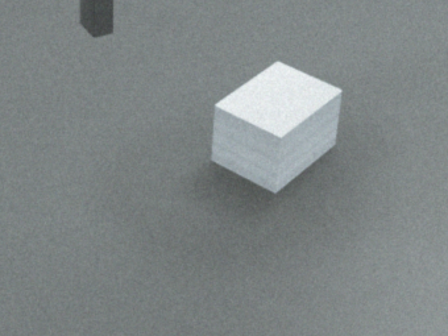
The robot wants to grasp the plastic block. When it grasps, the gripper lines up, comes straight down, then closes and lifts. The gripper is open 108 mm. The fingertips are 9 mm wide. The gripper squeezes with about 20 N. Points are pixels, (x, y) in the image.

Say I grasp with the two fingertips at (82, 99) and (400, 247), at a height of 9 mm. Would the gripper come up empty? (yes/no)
yes
